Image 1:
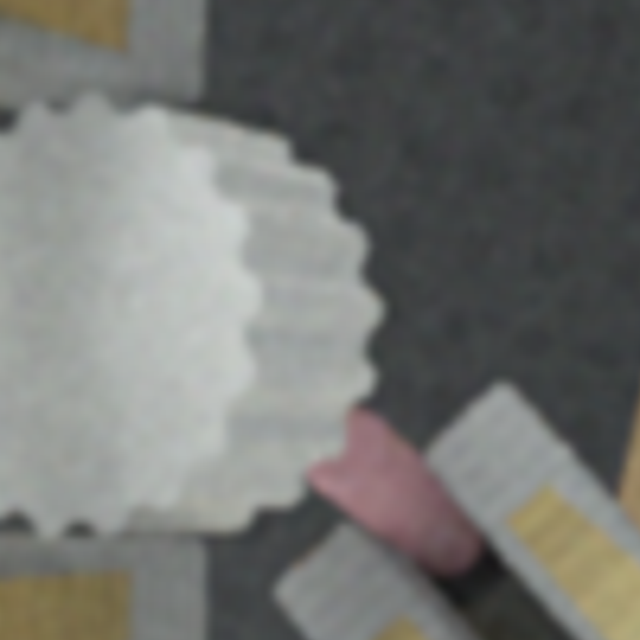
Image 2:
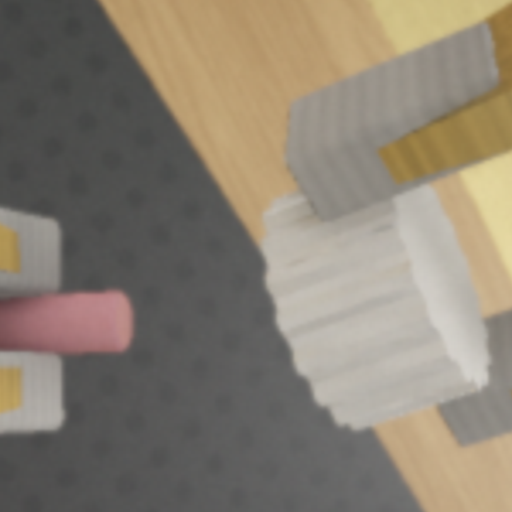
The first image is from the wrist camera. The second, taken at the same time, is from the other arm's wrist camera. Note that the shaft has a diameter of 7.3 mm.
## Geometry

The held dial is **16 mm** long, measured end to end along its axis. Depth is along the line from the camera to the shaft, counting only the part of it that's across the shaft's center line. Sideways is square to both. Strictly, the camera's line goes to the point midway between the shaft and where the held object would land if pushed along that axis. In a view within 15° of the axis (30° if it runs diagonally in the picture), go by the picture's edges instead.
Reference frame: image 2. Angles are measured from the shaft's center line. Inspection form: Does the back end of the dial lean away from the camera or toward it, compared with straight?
The back end leans 12° toward the camera.
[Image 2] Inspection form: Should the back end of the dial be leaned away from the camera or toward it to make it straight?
The back end should be leaned 12° away from the camera.
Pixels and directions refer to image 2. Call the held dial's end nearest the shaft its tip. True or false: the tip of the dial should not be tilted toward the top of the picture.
False
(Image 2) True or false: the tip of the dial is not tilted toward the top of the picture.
True
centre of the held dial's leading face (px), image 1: (198, 327)
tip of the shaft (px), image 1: (341, 447)
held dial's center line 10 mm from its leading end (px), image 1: (119, 319)
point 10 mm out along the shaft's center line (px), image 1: (286, 401)
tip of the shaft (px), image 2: (124, 321)
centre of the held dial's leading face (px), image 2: (320, 313)
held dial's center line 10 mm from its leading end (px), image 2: (397, 285)
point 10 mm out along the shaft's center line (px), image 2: (203, 317)
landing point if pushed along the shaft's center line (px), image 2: (124, 321)
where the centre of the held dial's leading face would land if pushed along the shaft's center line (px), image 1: (341, 447)
